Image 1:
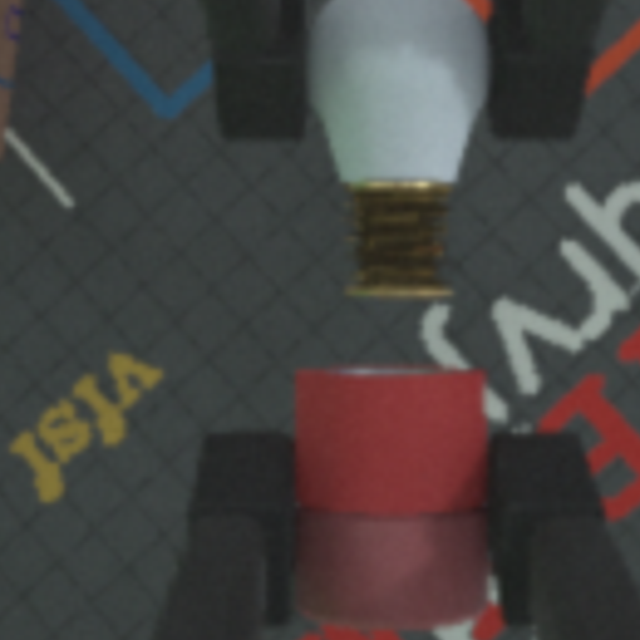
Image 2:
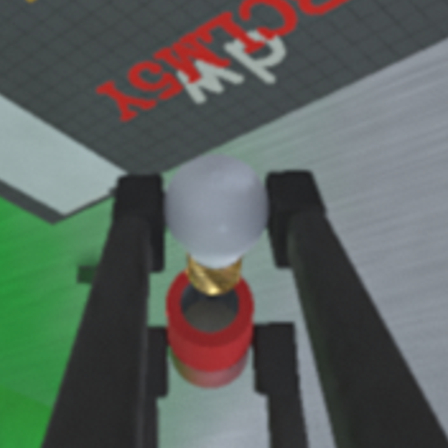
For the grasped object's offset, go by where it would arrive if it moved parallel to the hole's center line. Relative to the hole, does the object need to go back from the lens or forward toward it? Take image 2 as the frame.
Forward toward the lens, 4 mm.
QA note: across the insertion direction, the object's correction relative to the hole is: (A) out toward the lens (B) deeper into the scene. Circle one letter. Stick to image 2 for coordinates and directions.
A
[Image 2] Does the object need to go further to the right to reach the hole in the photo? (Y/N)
N
